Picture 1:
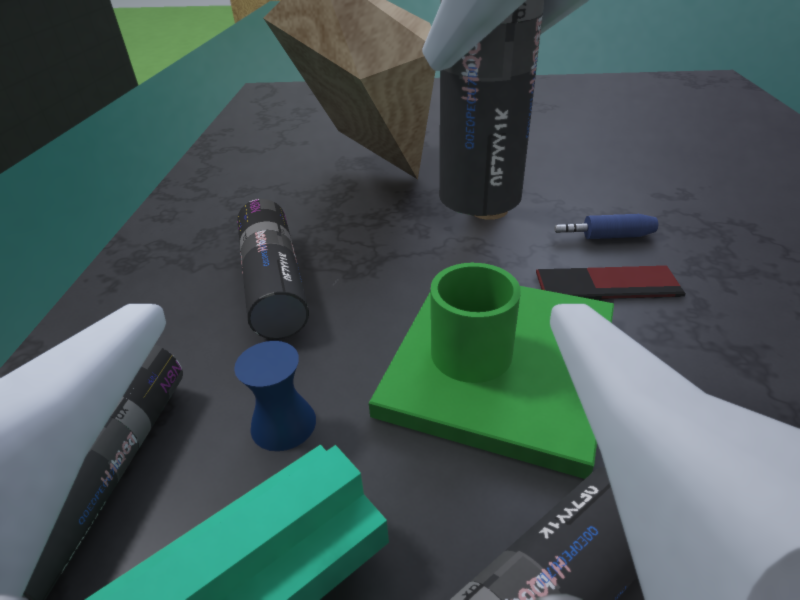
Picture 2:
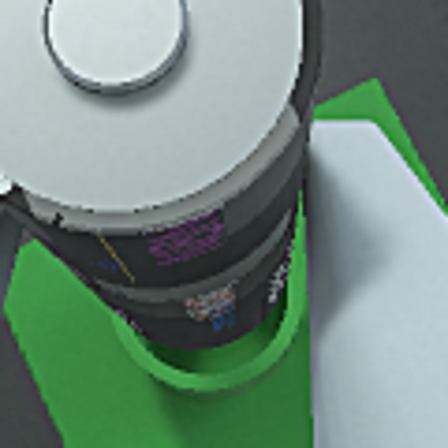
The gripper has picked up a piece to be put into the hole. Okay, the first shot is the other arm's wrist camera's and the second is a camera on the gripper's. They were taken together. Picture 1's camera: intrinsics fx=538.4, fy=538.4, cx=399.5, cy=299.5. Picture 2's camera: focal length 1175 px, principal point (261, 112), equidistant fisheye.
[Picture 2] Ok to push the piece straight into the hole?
Yes. It's lined up and straight, so guide it straight in.
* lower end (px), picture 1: (480, 196)
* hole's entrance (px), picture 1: (475, 288)
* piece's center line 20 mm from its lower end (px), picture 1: (484, 119)
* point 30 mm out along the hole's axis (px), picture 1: (480, 195)
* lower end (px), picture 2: (193, 254)
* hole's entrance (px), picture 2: (205, 292)
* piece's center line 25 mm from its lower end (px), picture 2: (177, 207)
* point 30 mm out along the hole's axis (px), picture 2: (192, 256)
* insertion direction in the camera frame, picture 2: [0.00, 0.28, 0.96]
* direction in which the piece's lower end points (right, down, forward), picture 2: [0.00, 0.28, 0.96]
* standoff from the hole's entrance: 29.5 mm
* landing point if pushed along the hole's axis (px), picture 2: (206, 290)
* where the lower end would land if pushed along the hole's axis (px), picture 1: (474, 287)
